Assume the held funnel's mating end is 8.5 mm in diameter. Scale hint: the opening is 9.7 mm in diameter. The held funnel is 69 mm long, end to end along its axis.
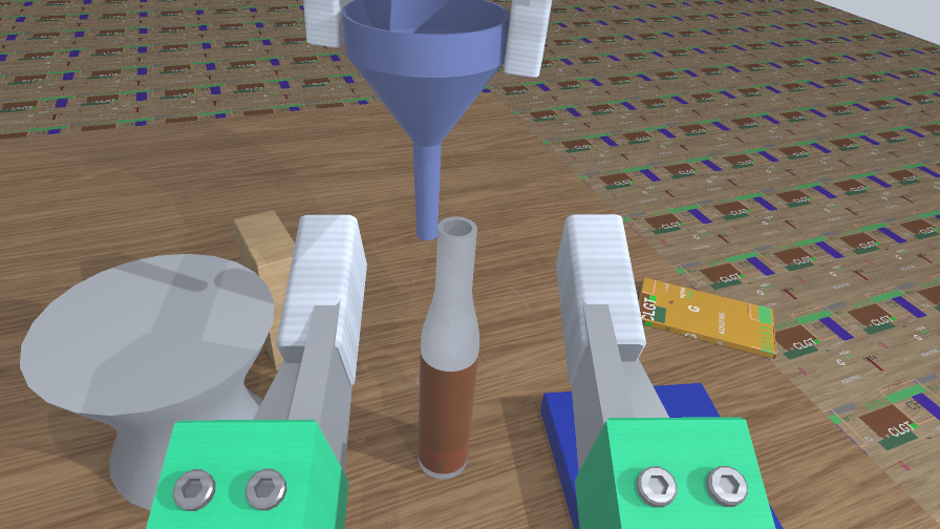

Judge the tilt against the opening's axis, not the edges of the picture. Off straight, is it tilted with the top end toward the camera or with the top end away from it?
Top away
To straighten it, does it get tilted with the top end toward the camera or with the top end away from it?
Top toward
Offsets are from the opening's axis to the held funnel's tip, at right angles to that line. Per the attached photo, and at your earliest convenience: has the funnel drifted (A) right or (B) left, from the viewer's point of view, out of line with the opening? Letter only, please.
B
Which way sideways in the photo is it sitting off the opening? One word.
left
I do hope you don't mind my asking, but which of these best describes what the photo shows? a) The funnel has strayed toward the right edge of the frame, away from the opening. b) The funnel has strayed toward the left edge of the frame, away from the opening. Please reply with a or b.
b
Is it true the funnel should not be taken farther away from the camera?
No
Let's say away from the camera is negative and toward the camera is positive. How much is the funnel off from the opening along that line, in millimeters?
+6 mm
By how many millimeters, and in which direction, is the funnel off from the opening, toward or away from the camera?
6 mm toward the camera
